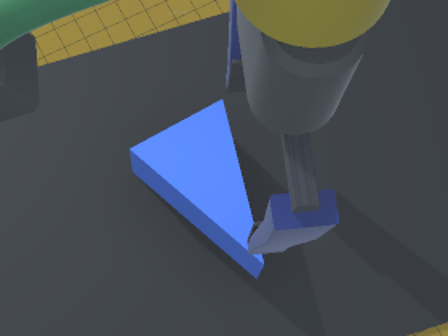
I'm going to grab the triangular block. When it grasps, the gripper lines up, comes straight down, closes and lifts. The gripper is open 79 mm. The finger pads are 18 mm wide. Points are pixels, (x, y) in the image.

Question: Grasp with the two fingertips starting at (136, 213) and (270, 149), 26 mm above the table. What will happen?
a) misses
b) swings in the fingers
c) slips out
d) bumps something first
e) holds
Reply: e
